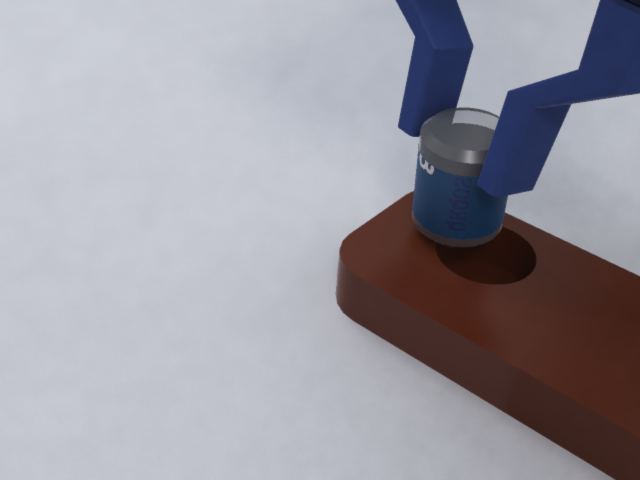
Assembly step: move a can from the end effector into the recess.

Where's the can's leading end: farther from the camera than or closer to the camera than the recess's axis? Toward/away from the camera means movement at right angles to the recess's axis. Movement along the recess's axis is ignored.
Farther
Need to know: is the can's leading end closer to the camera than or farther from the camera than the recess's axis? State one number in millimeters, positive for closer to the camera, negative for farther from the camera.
-6
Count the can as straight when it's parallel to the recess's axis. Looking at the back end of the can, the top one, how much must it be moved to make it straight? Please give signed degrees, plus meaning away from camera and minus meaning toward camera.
+3°
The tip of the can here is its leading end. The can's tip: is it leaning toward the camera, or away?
away
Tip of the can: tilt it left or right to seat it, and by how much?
Left by 2°
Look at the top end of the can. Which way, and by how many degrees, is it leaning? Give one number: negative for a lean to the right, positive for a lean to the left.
+2°
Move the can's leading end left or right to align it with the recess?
Right
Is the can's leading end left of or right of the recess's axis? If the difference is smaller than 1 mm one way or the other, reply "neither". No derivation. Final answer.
Left
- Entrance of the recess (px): (485, 251)
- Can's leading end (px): (456, 223)
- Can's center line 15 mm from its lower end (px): (463, 174)
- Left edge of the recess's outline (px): (435, 241)
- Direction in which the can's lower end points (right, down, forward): [-0.01, 0.77, 0.64]
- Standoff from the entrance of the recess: 2 mm
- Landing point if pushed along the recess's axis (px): (454, 231)
